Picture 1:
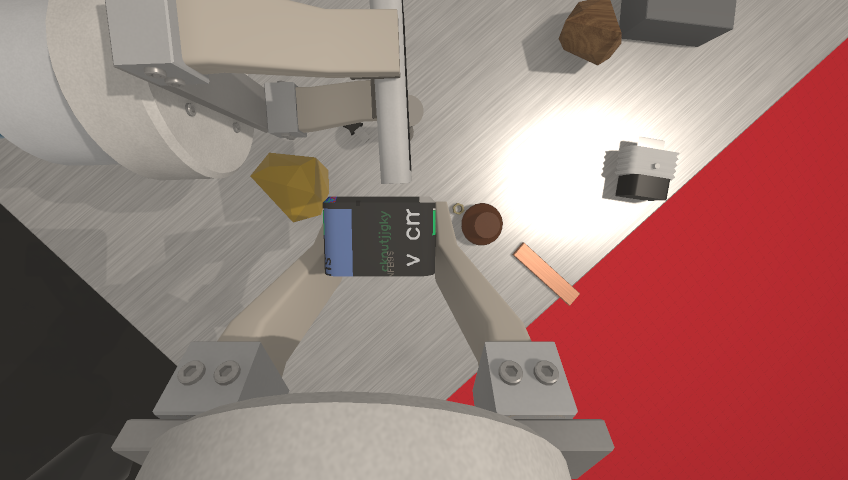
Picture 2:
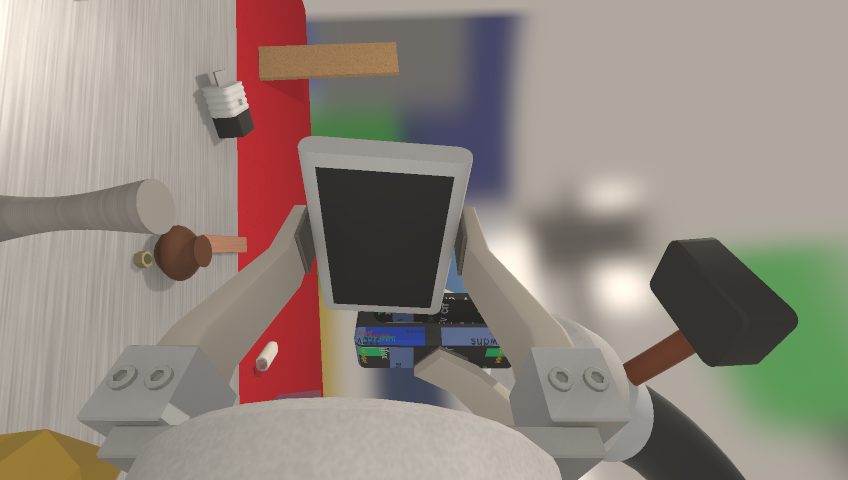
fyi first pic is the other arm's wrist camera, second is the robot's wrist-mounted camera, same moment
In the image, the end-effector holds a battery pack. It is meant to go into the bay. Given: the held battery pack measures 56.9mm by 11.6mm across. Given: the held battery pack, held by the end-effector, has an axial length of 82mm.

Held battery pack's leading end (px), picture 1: (398, 182)
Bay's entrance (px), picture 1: (396, 197)
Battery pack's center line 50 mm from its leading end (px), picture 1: (392, 67)
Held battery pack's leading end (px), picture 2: (383, 302)
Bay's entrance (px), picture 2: (433, 310)
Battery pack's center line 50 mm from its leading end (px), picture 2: (385, 224)
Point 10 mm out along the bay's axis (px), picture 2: (434, 297)
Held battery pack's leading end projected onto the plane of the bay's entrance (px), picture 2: (383, 311)
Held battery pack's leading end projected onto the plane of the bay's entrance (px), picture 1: (398, 197)
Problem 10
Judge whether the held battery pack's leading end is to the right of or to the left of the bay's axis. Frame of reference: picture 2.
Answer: Left
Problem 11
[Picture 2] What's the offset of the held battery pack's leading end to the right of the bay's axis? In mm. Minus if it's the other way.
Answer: -25
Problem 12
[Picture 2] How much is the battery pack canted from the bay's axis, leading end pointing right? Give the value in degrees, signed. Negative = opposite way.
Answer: -4
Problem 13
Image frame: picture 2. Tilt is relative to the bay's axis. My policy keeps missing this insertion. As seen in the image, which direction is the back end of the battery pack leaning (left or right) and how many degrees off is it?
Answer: Right, 4 degrees
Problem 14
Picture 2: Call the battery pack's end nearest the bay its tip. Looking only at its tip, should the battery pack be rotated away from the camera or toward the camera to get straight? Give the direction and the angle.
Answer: Toward the camera, 3°
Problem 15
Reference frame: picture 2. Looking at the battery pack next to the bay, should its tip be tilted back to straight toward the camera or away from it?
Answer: Its tip should be tilted back toward the camera.
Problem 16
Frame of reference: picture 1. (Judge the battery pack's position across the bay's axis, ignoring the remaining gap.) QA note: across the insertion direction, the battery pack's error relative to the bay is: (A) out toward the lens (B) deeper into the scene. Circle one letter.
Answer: B
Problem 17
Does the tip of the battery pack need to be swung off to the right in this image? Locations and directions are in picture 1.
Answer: No.
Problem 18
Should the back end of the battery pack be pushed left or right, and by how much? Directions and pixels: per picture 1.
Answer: Right, 3°
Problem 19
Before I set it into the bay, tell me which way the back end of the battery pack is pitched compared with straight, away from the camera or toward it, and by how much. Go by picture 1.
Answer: Toward the camera by 4°
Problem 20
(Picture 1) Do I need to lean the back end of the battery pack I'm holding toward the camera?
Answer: No.
